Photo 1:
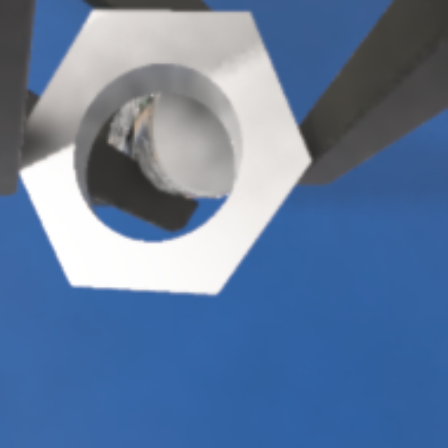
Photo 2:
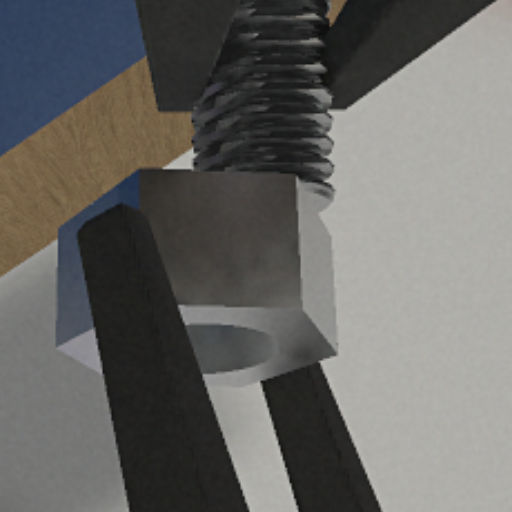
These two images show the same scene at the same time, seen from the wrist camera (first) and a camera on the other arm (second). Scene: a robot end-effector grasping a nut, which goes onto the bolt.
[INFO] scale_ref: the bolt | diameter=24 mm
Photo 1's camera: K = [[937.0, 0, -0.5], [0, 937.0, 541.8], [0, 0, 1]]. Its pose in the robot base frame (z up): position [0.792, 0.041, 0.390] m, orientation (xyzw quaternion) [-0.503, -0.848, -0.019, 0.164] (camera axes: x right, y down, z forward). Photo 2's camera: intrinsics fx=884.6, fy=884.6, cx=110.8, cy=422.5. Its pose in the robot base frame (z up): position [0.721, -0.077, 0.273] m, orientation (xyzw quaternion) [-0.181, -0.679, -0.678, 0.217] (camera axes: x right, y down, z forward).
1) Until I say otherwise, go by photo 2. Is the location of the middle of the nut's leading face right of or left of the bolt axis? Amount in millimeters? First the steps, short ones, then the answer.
Leading end at [196, 230], bolt at [263, 208]
Gap along the axis ≈ 4.7 mm
Pushed straight on, it lands at [195, 201]
Its miss has a component of 67.5 px left
Scale that way ≈ 6.16 px/mm
Offset = 67.5 / 6.16 = 11.0 mm
So: 11.0 mm left
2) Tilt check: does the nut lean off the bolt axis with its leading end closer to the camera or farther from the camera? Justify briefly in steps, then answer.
If it were straight, the nut would be seen about 77° from end-on
It's seen about 64° from end-on
Its back end leans 77 - 64 = 13° closer to the camera, so its leading end points farther from the camera
So: farther
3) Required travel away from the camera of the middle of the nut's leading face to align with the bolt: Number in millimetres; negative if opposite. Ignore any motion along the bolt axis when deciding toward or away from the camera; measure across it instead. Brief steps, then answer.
Photo 2: leading end at [196, 230], bolt at [263, 208]
Photo 1: leading end at [159, 172], bolt at [216, 124]
Let g be the gap along the axis, d the offset away from photo 2's camera, and s the offset to the right in photo 2
s ≈ -11.0 mm
In photo 2 it looks 2.9 mm out along the axis: 0.97 g + 0.24 d + 0.01 s = 2.9
In photo 1 it looks -10.6 mm out along the axis: 0.24 g + 0.75 d + 0.61 s = -10.6
Solving: g = 4.8 mm, d = -6.7 mm
So: 6.7
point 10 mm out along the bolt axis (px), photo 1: [230, 119]
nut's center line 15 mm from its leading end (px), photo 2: [197, 318]
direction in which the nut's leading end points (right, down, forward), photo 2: [0.00, -0.97, 0.24]
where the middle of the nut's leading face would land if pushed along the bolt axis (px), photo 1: [154, 173]
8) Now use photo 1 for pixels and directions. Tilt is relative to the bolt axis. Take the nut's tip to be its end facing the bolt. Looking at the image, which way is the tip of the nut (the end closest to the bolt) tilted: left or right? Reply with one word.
right
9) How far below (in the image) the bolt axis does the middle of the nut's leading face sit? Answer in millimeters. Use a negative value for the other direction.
7.8
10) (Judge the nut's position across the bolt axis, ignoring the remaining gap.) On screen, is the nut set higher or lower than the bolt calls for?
lower
